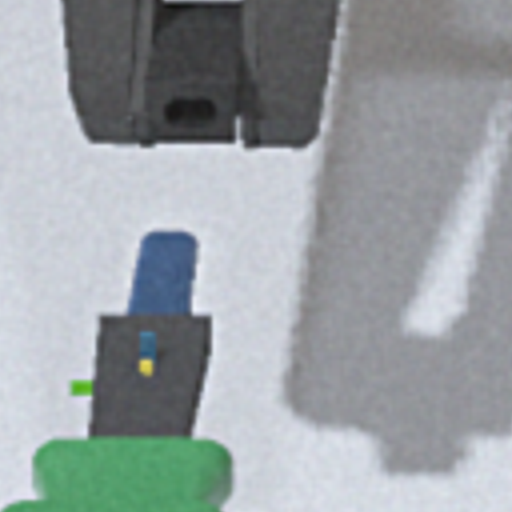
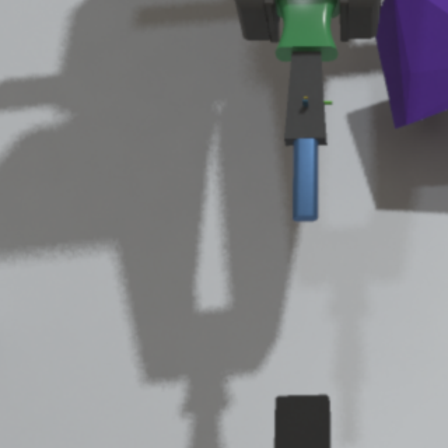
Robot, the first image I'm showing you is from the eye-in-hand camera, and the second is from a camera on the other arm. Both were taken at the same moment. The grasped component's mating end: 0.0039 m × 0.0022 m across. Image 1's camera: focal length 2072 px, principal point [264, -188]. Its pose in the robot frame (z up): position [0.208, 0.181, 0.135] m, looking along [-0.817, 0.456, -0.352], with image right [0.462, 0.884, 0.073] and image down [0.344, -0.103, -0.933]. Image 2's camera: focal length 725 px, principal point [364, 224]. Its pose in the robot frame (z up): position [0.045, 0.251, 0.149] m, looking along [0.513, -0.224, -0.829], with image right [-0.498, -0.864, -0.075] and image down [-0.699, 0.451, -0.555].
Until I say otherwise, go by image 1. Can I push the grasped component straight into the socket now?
Yes. It's lined up and straight, so slide it straight in.
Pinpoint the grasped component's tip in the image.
[169, 245]
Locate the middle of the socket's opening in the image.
[190, 113]
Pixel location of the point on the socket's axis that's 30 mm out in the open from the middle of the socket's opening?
[165, 267]
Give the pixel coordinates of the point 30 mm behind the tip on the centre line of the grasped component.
[133, 474]
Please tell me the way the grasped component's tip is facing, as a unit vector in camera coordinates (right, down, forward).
[0.02, -0.18, 0.98]
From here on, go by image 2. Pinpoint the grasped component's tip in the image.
[305, 219]
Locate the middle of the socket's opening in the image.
[303, 398]
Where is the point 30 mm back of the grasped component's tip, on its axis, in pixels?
[306, 54]
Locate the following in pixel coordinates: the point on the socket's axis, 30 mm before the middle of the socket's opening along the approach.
[305, 197]
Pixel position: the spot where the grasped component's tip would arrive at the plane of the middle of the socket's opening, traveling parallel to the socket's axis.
[303, 398]
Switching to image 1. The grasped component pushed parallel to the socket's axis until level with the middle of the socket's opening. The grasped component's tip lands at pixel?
[190, 113]
